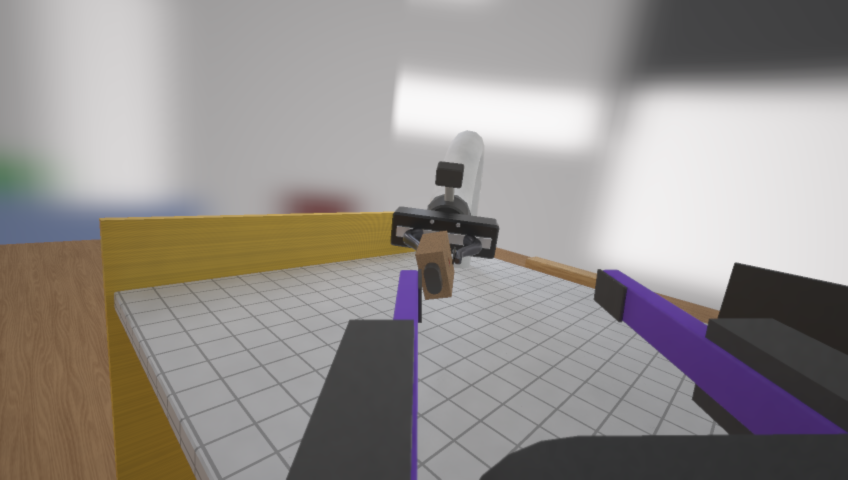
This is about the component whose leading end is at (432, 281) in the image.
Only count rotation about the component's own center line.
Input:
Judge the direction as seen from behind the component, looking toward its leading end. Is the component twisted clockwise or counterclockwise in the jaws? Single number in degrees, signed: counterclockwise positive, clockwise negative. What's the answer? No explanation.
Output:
-17

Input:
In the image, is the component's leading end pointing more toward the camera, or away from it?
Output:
Toward

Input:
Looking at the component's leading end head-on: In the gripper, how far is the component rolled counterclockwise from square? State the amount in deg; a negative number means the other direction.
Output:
17
